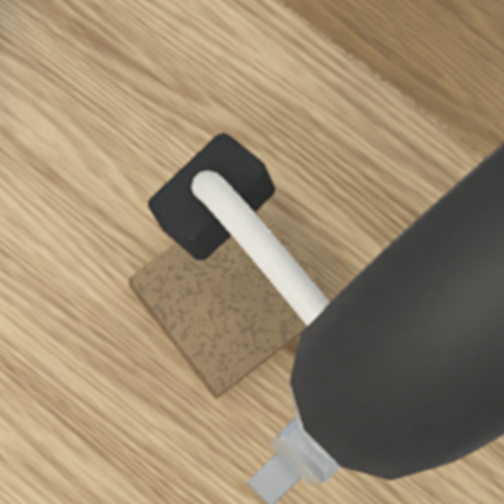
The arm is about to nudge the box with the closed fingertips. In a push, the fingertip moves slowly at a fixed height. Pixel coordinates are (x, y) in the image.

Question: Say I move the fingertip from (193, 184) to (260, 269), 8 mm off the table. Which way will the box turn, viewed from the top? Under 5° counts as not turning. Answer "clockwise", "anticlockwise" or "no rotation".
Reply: clockwise
